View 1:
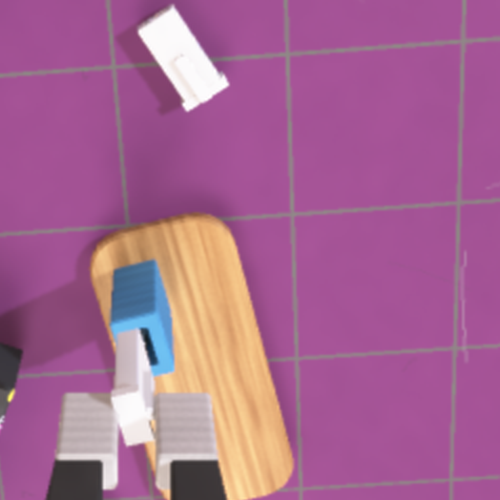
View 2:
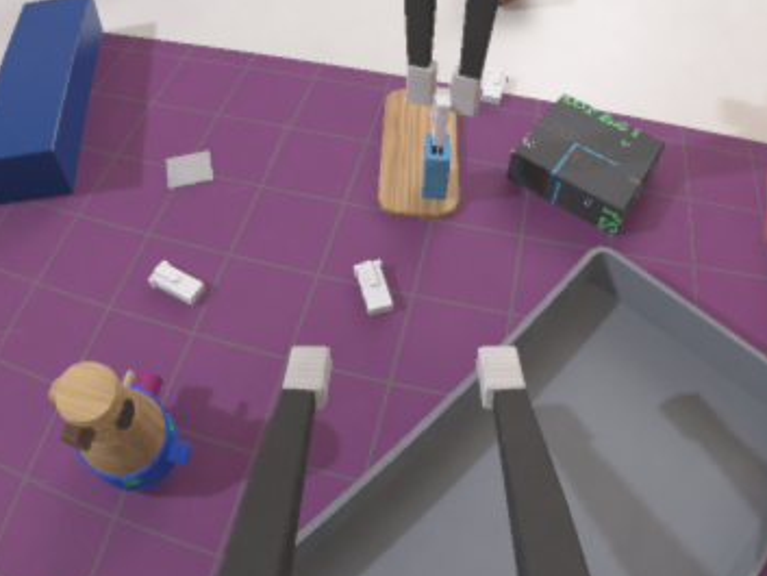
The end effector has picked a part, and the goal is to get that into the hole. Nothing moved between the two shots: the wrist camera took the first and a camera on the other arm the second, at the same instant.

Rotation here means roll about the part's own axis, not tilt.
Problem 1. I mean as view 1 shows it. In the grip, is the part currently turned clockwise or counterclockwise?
counterclockwise

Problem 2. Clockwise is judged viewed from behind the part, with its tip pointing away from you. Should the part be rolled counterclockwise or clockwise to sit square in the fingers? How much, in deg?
clockwise, 15°

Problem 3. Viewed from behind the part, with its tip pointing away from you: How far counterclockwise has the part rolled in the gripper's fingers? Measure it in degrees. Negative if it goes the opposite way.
15
